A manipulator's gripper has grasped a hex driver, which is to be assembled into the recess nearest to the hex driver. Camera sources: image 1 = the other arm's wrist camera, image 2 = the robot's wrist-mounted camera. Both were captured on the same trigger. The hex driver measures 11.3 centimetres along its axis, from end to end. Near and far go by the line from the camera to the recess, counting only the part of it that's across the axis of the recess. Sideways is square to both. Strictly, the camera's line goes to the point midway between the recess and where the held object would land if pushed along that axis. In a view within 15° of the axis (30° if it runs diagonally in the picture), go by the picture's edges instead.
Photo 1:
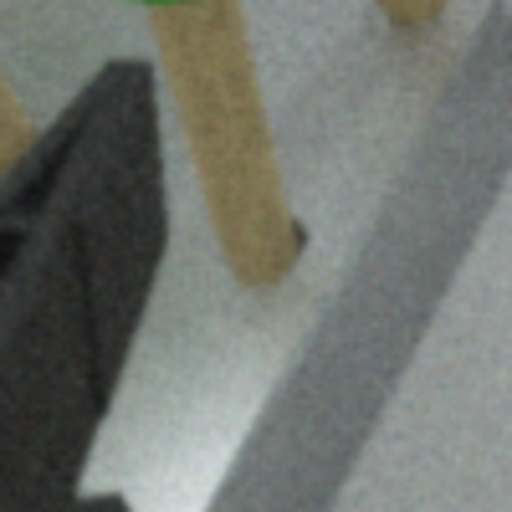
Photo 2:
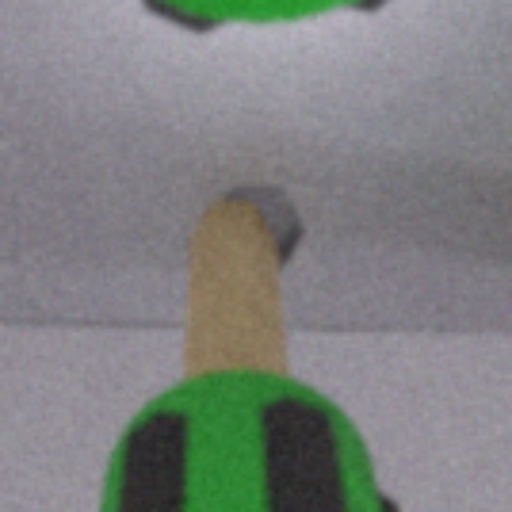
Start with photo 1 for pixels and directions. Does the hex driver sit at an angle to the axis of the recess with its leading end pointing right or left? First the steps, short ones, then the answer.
Leading end at (261, 258)
50 mm back along its center line: (201, 32)
If it were straight, that would be at (166, 32)
The difference has a component of 31.7 px right
At about 9.24 px/mm, that's 31.7 / 9.24 = 3.4 mm
Its rear end leans asin(3.4 / 50) = 4° that way, so its leading end points left
So: left

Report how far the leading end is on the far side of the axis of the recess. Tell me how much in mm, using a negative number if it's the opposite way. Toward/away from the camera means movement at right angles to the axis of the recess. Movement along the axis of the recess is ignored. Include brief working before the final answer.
Photo 1: leading end at (261, 258), recess at (268, 242)
Photo 2: leading end at (232, 237), recess at (255, 231)
Let g be the gap along the axis, d the offset away from photo 1's camera, and s the offset to the right in photo 1
s ≈ -1.6 mm
In photo 1 it looks -1.6 mm out along the axis: 0.54 g + 0.84 d = -1.6
In photo 2 it looks 0.7 mm out along the axis: 0.21 g - 0.73 d + 0.65 s = 0.7
Solving: g = 0.5 mm, d = -2.2 mm
So: -2.2

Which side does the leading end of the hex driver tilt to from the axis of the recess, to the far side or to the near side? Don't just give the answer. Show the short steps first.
If it were straight, the hex driver would be seen about 32° from end-on
It's seen about 31° from end-on
Its rear end leans 32 - 31 = 1° to the near side, so its leading end points to the far side
So: far side
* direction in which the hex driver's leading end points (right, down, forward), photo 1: [0.01, 0.55, 0.84]
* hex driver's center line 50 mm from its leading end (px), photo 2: (237, 403)
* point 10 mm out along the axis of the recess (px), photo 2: (255, 251)
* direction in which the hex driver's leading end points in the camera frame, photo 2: [0.01, -0.52, 0.85]
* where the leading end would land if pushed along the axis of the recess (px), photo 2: (232, 236)
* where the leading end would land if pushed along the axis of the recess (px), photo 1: (261, 260)
